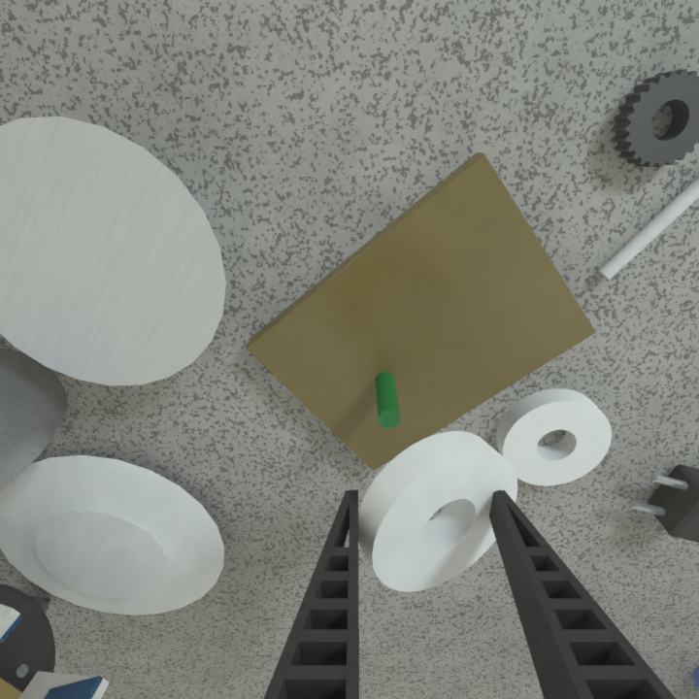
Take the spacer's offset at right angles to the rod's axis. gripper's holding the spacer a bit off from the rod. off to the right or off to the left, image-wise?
to the right

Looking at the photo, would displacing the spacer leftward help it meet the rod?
Yes

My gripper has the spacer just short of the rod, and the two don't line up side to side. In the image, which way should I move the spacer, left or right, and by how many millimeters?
Left, 9 mm

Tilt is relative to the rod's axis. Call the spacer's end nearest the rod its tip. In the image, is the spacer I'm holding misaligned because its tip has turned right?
No

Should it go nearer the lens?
Yes
